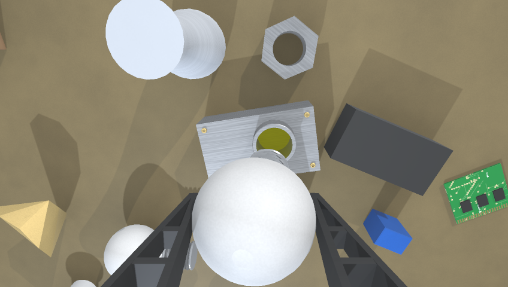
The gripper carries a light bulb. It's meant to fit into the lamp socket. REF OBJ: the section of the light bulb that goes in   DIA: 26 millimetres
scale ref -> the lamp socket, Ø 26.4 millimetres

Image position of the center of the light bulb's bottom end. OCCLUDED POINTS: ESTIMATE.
(268, 168)
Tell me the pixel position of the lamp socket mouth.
(274, 145)
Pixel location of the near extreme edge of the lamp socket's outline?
(274, 127)
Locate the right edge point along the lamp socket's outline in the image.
(292, 145)
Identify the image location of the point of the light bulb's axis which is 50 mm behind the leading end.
(256, 210)
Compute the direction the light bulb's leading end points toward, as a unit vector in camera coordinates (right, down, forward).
[0.15, -0.28, 0.95]
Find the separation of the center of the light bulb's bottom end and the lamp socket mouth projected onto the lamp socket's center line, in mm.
37 mm
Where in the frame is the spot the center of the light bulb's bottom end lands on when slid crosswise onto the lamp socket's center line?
(275, 164)
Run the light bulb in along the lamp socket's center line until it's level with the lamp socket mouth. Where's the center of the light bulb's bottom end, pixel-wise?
(268, 148)
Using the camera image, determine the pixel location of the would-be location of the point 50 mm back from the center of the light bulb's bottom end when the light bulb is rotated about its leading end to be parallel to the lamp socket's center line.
(267, 211)
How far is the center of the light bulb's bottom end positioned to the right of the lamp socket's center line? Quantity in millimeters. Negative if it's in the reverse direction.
-4
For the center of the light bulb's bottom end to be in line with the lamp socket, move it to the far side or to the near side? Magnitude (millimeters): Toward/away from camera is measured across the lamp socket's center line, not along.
near side, 3 mm
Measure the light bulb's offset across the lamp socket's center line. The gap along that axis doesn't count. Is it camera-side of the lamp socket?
No.
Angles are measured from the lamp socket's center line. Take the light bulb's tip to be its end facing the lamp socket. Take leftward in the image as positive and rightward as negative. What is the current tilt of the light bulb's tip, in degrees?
-5°
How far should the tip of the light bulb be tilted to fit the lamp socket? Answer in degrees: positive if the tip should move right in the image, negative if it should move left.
-5°
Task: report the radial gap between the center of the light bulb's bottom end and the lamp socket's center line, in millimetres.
5 mm
